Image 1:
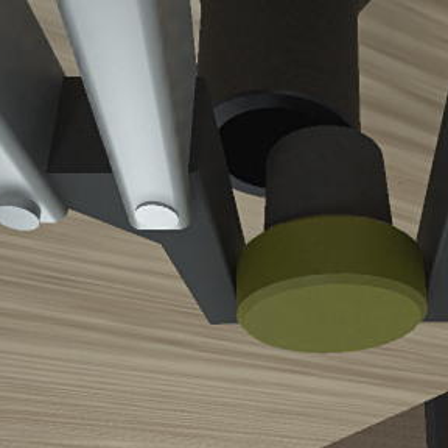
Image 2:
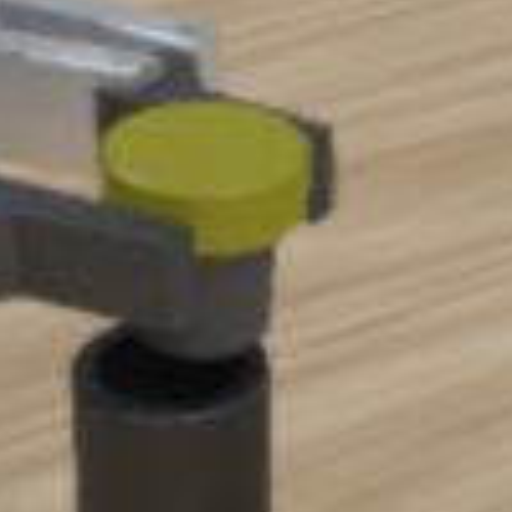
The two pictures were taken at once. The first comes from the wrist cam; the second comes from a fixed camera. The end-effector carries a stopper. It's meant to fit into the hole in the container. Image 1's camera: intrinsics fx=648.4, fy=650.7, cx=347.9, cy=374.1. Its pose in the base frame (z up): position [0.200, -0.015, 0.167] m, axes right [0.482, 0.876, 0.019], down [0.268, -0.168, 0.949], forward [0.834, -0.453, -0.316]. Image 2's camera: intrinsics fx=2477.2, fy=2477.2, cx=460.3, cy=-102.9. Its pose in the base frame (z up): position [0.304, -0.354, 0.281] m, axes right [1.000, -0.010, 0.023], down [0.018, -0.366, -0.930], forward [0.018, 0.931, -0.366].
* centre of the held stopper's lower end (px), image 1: [325, 164]
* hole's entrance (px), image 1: [277, 152]
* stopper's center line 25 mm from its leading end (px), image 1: [332, 309]
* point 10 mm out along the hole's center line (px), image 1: [276, 206]
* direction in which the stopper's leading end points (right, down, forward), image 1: [-0.05, -0.95, 0.31]
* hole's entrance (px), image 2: [170, 363]
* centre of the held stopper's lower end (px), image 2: [202, 322]
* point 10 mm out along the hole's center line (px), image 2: [168, 298]
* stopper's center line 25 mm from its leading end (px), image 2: [204, 157]
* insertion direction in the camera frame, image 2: [-0.02, 0.93, 0.37]
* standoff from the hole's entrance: 2 mm
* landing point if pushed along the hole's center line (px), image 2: [202, 337]
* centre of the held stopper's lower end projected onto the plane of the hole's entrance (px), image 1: [325, 152]
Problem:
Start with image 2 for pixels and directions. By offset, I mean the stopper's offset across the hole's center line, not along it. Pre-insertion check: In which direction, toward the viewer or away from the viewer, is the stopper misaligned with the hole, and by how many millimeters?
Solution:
Away from the viewer, 6 mm
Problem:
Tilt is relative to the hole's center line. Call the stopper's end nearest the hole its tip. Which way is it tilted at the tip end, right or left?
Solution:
left
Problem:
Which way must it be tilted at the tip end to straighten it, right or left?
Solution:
right
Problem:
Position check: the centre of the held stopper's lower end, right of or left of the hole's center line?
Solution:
right
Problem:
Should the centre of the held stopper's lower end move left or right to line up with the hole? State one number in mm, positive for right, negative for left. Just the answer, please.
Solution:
-4
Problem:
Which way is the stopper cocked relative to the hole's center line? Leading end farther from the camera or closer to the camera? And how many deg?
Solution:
closer, 1.2 degrees
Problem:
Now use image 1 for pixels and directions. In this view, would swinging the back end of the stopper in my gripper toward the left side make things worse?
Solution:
No
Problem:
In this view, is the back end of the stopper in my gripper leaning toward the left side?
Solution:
No
